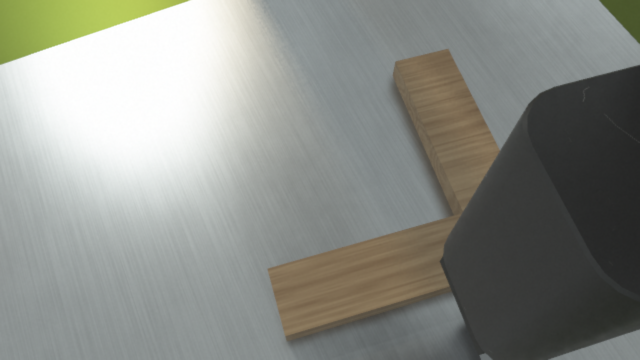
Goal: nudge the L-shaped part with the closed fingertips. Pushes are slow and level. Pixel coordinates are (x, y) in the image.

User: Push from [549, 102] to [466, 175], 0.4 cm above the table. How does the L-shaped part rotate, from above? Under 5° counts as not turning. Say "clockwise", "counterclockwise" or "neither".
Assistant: neither
